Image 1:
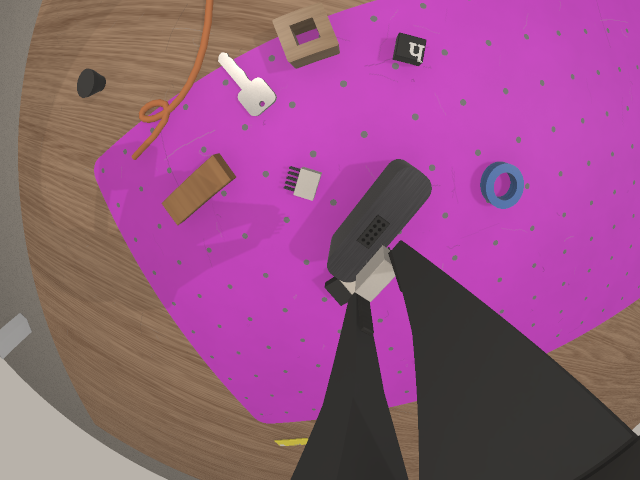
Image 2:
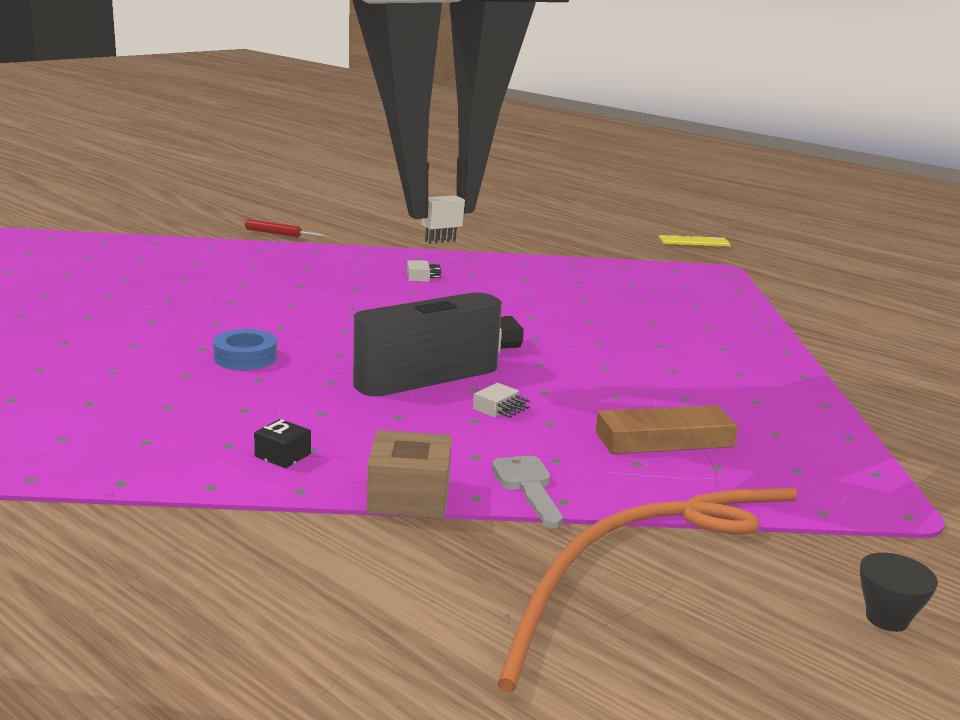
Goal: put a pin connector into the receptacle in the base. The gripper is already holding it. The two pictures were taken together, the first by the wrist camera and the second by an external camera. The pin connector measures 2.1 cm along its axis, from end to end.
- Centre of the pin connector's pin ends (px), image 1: (376, 257)
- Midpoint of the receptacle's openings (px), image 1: (373, 232)
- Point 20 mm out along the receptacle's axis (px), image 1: (376, 247)
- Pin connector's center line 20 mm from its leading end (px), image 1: (377, 280)
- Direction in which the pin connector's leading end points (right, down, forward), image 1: [0.14, -0.38, 0.91]
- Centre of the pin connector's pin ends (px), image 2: (440, 241)
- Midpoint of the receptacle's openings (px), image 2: (436, 305)
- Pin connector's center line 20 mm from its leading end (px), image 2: (444, 201)
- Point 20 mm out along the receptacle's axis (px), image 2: (437, 267)
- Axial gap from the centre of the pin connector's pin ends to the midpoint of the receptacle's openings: 33.8 mm
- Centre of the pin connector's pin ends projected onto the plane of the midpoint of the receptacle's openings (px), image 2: (437, 306)
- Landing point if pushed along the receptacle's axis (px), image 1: (371, 230)
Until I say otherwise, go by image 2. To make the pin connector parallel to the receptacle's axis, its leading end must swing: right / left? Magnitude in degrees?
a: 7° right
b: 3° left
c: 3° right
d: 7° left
c
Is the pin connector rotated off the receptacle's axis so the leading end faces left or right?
Left
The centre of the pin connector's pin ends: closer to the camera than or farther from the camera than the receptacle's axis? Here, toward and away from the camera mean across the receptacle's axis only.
Closer
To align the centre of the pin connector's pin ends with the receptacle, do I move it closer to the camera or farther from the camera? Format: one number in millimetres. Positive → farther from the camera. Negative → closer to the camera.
1.5
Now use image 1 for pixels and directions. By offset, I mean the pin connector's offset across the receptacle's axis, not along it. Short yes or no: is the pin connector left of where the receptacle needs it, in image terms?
Yes
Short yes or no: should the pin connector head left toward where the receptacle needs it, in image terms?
No
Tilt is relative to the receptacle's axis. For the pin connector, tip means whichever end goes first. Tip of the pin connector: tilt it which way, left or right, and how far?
3° to the left
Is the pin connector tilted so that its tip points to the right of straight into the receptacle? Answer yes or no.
yes
